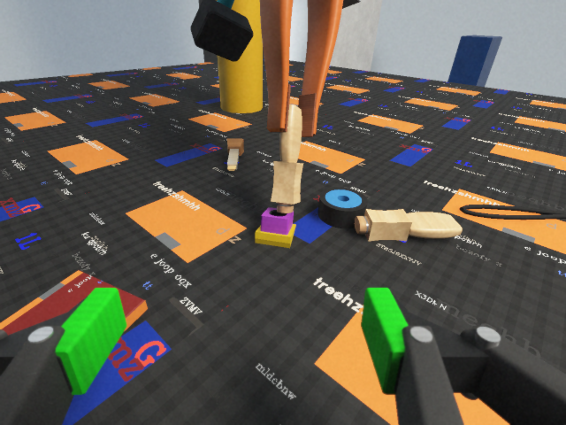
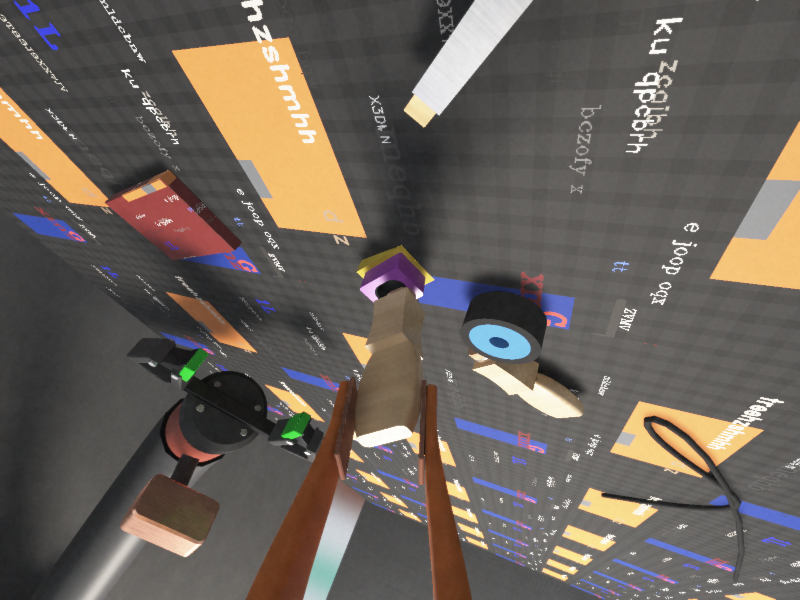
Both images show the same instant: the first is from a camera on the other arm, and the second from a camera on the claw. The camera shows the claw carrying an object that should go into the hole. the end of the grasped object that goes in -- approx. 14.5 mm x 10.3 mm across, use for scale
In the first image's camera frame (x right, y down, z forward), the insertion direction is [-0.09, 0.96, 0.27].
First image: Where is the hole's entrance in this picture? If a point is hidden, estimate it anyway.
(278, 213)
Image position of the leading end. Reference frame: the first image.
(284, 211)
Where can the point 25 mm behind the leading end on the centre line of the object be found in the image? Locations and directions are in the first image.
(287, 176)
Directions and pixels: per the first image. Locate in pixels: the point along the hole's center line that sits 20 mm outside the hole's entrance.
(280, 185)
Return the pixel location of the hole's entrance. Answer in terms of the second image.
(391, 291)
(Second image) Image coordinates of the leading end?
(400, 297)
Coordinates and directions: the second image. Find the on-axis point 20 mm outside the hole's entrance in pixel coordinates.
(383, 324)
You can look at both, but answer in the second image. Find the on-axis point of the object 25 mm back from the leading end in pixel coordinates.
(396, 335)
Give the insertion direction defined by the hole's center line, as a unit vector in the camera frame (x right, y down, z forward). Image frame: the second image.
[0.15, -0.70, 0.70]
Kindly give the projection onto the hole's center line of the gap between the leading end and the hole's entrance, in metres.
0.0010 m
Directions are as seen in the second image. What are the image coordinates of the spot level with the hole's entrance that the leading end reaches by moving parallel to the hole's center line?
(401, 295)
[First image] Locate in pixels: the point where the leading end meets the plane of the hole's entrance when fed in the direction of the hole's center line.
(284, 212)
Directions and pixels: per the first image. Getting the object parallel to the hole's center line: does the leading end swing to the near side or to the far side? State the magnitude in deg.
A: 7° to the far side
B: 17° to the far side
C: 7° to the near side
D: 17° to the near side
A
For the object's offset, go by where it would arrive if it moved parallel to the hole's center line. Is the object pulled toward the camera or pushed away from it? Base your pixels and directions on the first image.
pushed
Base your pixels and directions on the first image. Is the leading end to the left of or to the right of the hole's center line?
right
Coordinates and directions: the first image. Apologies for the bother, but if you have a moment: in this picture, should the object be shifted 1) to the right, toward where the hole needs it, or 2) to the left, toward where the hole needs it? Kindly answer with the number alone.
2
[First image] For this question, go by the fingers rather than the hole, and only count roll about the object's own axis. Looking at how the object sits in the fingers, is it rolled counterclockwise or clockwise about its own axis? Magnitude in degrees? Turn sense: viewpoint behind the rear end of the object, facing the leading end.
counterclockwise, 29°
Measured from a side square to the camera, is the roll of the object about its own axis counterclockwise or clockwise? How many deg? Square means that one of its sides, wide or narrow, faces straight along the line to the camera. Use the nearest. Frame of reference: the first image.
clockwise, 18°
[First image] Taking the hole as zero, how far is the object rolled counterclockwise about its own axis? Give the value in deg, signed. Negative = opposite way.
-9
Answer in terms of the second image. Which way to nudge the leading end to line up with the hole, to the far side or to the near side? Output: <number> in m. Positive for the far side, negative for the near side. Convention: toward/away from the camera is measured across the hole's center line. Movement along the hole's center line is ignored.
-0.0009
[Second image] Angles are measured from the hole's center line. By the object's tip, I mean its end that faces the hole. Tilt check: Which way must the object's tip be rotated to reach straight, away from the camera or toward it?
The tip must be rotated 6° toward the camera.
